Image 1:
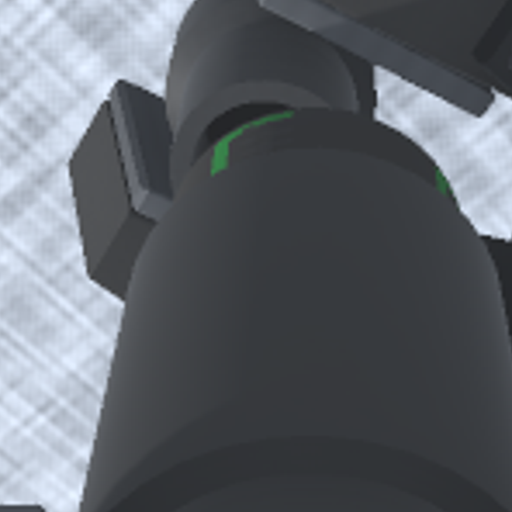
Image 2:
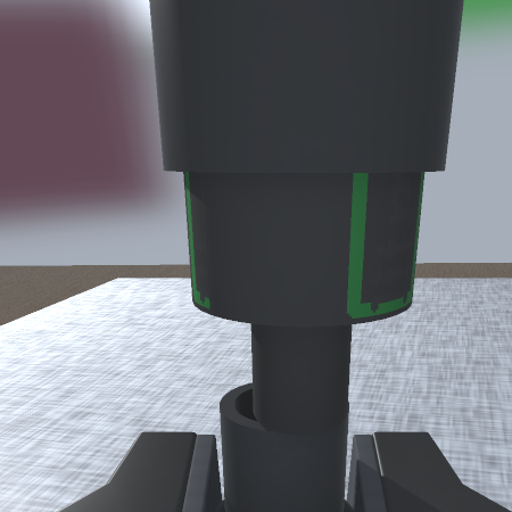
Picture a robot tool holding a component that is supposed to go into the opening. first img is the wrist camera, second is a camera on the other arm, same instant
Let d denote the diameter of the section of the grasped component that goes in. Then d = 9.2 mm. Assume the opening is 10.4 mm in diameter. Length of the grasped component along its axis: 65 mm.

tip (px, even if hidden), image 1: [316, 179]
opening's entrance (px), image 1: [264, 172]
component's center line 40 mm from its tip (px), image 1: [312, 494]
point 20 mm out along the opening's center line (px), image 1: [254, 302]
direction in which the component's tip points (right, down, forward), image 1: [0.00, -0.54, 0.84]
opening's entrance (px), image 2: [284, 402]
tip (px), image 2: [300, 414]
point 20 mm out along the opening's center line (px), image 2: [284, 195]
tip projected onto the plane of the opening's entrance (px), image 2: [300, 416]
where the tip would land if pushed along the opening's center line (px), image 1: [316, 178]
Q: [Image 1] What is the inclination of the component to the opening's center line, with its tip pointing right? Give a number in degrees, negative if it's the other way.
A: 0
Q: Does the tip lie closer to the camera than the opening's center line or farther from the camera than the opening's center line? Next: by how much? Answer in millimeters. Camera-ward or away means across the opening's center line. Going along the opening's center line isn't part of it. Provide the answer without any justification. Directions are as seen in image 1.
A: farther, 0.2 mm
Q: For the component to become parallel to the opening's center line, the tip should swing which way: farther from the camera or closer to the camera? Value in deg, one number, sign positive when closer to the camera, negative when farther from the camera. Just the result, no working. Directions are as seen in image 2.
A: 0
